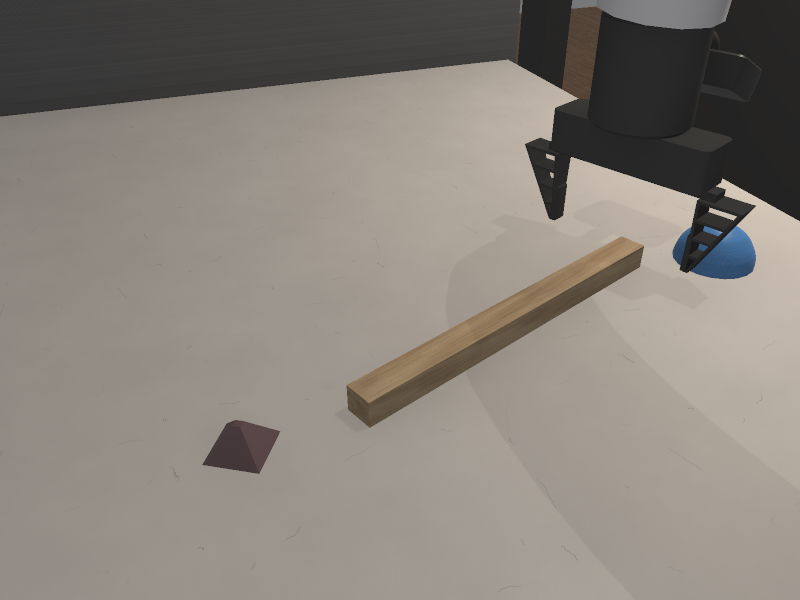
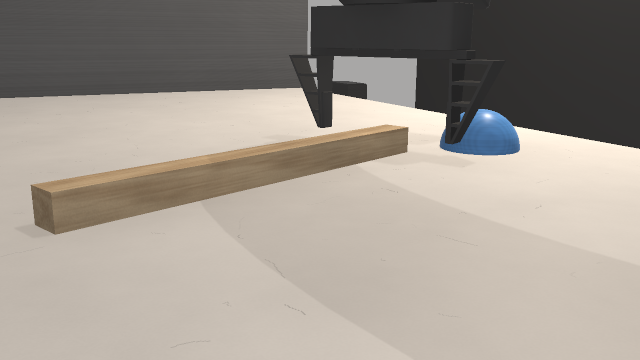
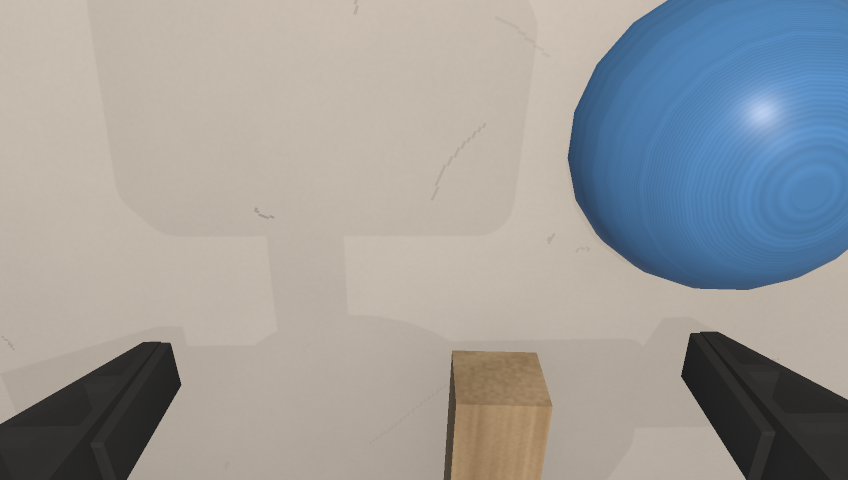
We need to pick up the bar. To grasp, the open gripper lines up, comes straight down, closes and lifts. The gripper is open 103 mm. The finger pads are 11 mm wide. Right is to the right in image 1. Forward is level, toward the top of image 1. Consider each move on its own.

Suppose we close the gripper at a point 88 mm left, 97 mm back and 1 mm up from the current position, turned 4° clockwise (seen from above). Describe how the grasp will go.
It's held firmly, and lifts cleanly.

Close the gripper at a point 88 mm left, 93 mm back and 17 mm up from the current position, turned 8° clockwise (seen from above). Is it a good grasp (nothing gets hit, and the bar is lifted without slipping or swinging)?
No

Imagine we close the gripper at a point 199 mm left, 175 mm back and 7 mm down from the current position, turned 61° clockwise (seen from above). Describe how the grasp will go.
The fingers miss it, and close on air.

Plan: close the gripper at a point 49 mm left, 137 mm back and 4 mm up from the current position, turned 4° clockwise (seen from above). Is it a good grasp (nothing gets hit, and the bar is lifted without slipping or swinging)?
No

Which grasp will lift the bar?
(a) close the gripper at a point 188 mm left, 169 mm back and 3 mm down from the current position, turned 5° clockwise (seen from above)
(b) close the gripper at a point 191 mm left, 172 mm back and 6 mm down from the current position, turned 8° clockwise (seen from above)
(a)

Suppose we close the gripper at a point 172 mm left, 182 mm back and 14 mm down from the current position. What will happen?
A finger hits the table on the way in.

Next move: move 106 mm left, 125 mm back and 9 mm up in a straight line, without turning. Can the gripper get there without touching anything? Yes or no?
Yes
